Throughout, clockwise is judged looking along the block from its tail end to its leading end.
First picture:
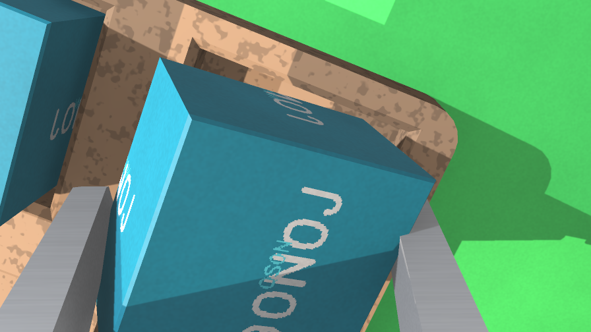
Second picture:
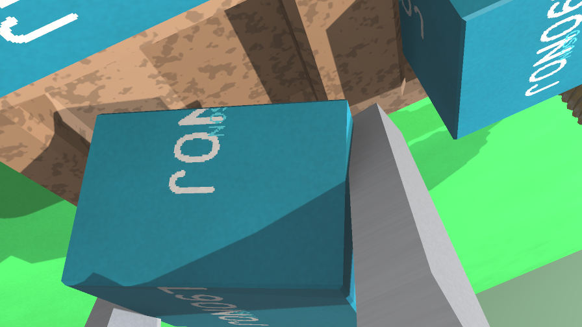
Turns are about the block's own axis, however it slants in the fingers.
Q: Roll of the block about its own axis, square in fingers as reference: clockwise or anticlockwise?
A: clockwise
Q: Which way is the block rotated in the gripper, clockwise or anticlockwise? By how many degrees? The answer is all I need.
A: 23° clockwise
